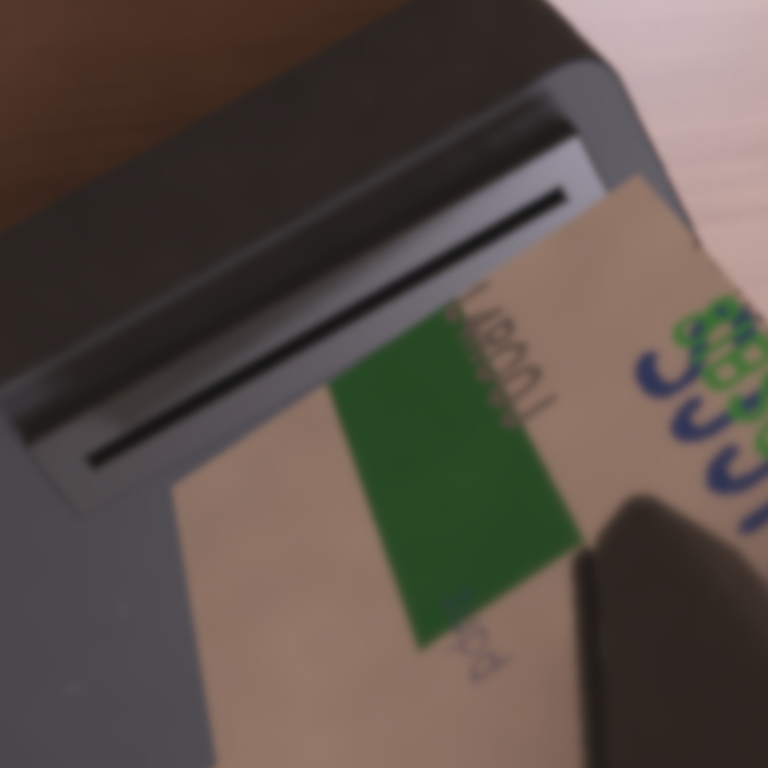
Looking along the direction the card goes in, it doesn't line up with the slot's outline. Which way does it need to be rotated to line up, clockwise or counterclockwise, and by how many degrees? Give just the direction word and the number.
clockwise 5
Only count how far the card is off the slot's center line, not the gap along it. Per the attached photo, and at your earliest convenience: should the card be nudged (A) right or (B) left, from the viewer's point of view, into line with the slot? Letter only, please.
B
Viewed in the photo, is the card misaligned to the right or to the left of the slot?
Right
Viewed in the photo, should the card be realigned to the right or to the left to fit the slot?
Left
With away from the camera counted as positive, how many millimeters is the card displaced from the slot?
-1 mm
